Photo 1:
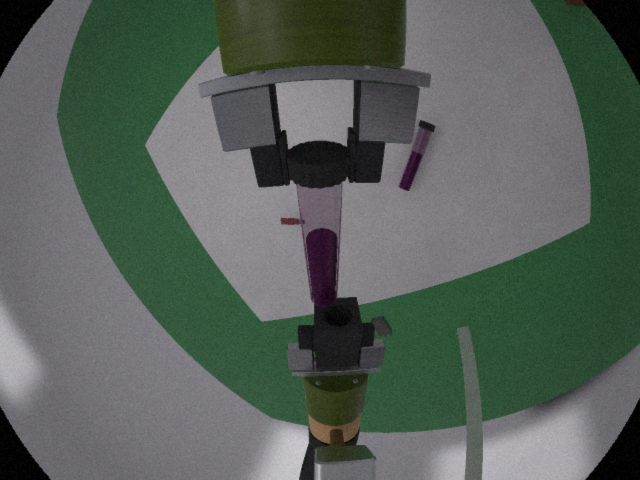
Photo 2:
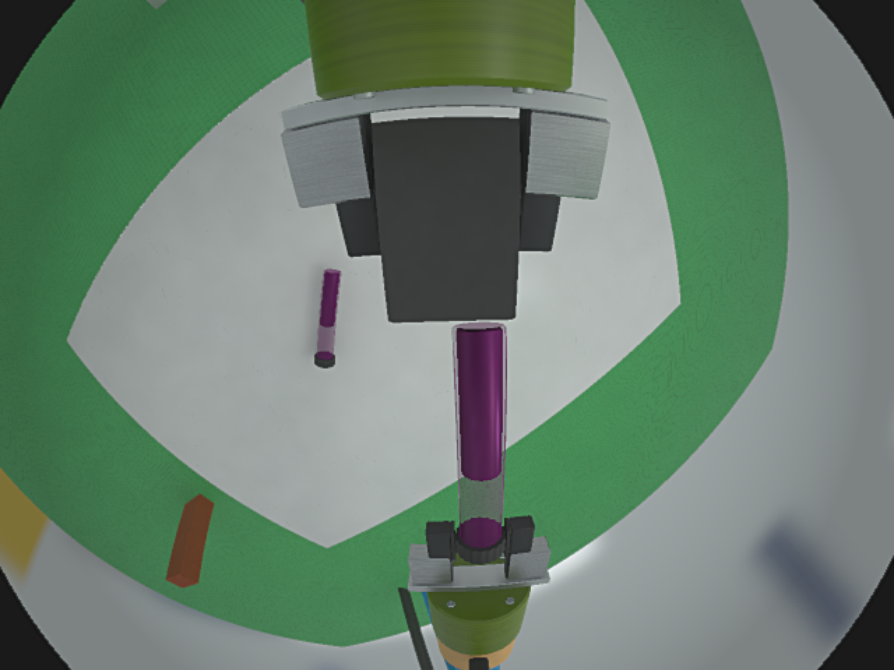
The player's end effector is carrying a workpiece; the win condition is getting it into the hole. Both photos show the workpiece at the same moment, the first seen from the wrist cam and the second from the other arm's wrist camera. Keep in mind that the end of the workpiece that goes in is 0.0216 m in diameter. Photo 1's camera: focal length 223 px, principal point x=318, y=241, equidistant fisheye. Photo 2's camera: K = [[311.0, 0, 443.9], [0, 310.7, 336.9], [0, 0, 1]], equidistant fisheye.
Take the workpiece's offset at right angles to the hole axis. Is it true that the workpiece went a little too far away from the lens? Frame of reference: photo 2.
Yes
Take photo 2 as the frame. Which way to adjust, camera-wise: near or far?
Near.
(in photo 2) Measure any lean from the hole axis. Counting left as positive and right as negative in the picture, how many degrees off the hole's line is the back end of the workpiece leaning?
-2°
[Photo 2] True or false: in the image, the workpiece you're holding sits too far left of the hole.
False
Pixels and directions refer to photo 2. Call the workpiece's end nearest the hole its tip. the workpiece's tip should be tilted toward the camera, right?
yes
